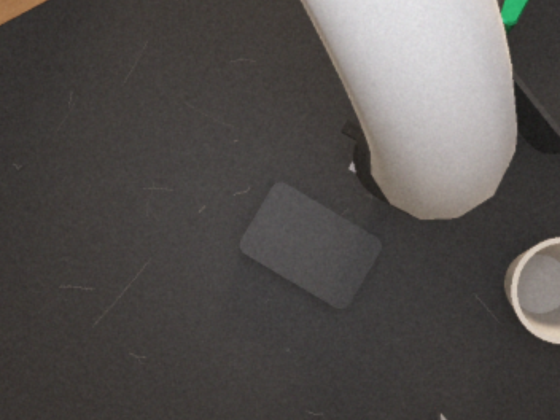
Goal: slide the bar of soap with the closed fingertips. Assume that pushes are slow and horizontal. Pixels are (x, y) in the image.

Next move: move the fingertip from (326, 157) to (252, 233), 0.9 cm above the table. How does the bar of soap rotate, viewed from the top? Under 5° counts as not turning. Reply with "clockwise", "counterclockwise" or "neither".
counterclockwise
